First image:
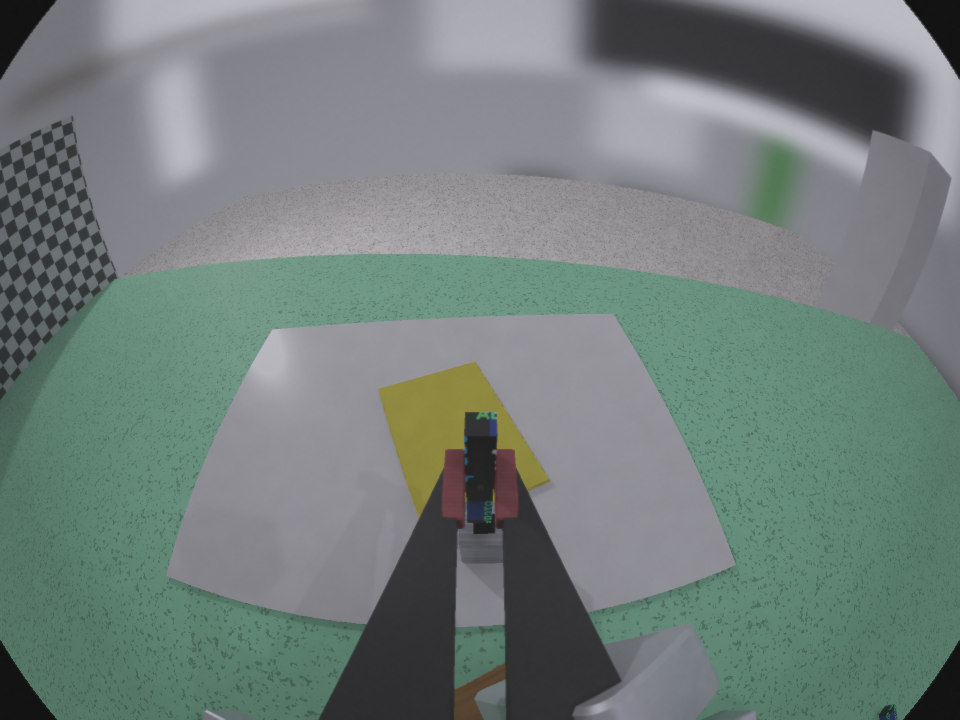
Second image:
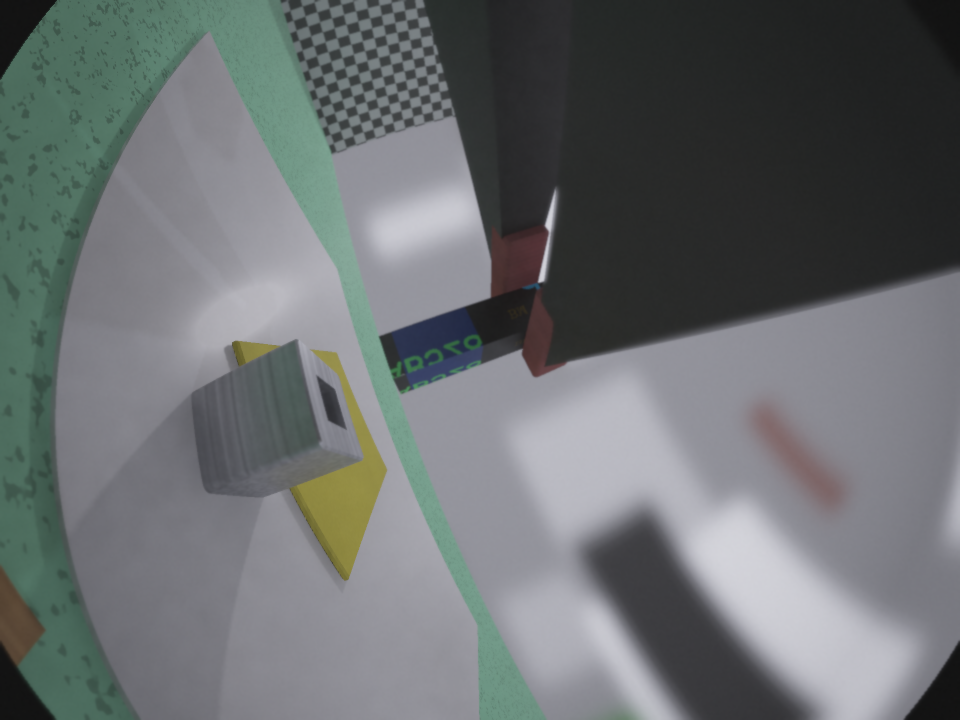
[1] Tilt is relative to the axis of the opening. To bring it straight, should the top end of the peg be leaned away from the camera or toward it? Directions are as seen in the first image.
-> Lean it 4 degrees toward the camera.

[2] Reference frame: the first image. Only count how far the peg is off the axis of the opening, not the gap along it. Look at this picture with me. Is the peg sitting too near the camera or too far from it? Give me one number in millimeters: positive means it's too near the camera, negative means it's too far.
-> +0.6 mm

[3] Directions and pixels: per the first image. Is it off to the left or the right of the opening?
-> left

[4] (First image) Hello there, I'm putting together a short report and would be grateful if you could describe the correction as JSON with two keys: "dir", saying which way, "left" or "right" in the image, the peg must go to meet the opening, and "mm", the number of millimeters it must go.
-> {"dir": "right", "mm": 1.9}
